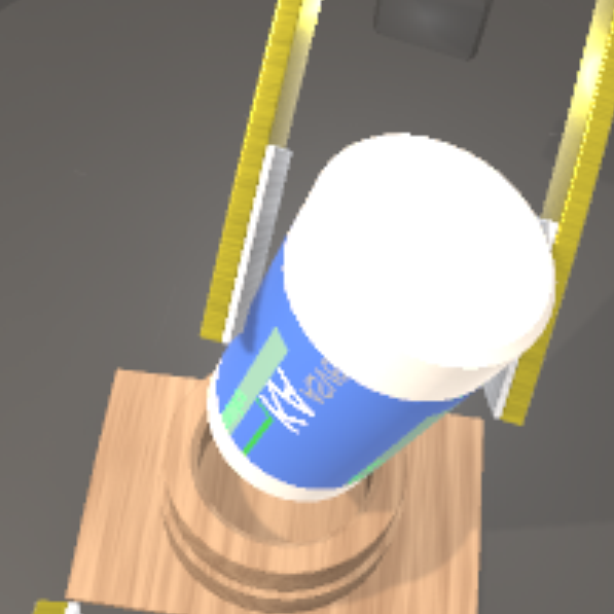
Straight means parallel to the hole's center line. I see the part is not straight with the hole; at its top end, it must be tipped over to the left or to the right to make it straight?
It must be tipped to the left.
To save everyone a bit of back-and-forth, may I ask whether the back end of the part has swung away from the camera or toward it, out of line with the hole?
Toward
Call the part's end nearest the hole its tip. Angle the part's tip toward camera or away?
toward
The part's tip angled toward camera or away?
away
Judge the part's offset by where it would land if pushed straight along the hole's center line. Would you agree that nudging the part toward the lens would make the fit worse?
No
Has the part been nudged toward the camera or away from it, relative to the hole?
Away from it
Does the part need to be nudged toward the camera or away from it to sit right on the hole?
Toward it
